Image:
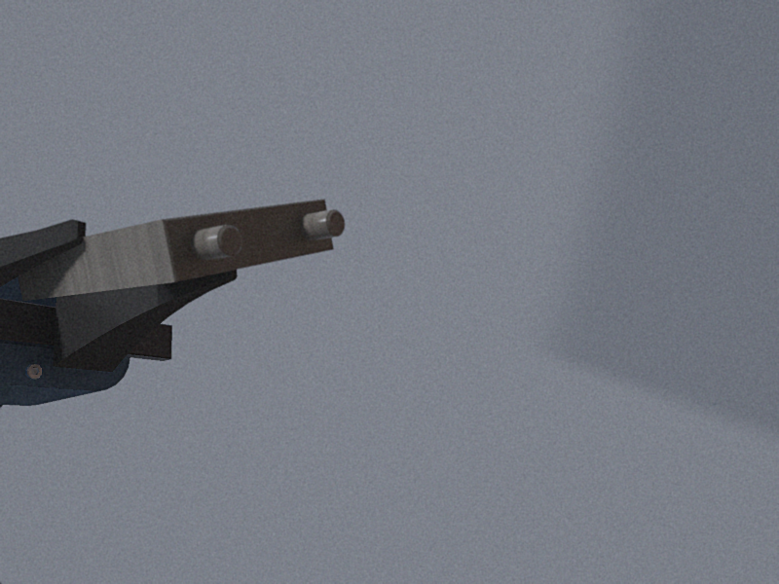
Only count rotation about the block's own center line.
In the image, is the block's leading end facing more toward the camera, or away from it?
Toward

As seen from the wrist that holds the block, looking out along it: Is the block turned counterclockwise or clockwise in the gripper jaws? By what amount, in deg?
Clockwise, 20°

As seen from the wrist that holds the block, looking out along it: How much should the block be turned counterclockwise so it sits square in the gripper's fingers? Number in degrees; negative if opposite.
20

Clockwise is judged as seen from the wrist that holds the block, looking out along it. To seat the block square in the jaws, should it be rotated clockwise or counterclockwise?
Counterclockwise

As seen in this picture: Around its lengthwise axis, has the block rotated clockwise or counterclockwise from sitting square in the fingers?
Counterclockwise
